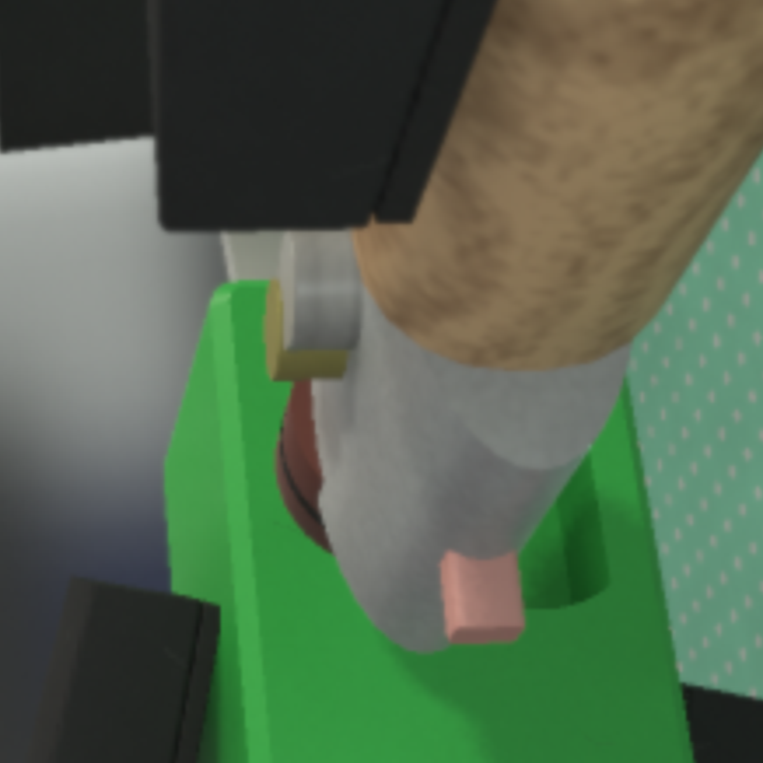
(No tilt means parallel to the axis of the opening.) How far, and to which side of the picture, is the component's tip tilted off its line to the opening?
4° to the right
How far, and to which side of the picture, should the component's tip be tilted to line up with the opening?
4° to the left
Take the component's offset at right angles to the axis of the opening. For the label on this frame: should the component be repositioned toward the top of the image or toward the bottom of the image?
Top
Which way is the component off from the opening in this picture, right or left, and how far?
Left, 14.8 mm
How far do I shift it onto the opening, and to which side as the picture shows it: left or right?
14.8 mm to the right
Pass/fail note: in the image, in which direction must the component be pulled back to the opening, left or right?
Right
